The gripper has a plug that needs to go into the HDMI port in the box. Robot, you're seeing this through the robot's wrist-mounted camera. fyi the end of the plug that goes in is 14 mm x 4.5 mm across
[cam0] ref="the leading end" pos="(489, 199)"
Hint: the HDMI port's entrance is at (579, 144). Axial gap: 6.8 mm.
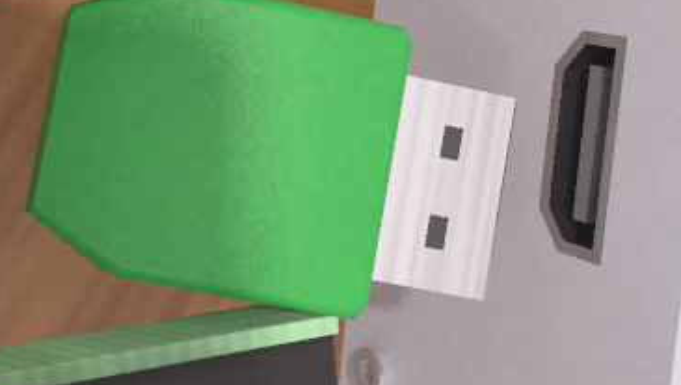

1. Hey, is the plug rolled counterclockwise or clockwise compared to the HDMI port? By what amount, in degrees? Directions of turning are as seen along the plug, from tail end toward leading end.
11 degrees counterclockwise
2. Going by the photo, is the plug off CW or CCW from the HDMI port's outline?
It's off 11° CCW.
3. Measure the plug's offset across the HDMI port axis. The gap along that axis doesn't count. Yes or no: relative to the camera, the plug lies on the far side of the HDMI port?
Yes
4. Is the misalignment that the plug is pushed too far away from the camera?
Yes
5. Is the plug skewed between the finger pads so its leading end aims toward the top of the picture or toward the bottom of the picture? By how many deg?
15 degrees down
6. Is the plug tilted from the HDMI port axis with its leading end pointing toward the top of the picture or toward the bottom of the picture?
down
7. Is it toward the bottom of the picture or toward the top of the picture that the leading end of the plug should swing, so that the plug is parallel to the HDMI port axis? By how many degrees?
13 degrees up
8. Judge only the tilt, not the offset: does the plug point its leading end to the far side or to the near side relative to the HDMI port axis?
near side
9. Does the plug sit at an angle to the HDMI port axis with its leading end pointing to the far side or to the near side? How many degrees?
18 degrees to the near side
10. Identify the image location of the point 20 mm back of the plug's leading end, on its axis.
(213, 143)
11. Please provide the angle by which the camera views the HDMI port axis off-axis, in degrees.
45
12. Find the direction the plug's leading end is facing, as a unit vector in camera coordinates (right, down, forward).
[0.97, 0.20, 0.16]
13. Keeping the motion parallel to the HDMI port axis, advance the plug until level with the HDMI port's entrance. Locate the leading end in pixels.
(561, 196)
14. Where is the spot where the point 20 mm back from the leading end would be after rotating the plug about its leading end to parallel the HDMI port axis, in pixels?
(243, 209)
